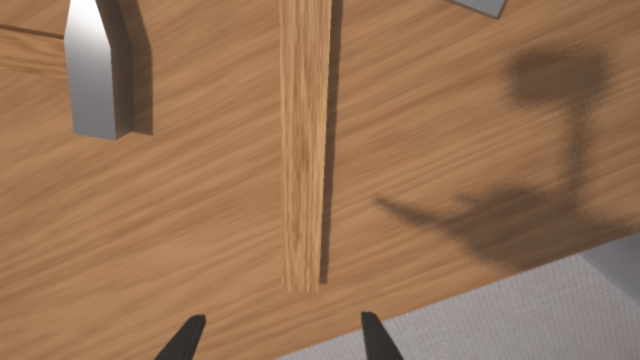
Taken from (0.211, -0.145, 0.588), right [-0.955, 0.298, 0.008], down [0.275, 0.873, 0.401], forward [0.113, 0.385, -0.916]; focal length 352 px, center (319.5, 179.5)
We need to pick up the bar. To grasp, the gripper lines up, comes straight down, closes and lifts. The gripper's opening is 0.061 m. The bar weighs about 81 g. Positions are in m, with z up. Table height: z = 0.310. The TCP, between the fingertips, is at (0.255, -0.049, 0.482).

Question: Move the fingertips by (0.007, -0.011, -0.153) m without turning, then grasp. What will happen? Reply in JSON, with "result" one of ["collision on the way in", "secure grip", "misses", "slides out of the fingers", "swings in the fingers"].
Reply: {"result": "misses"}
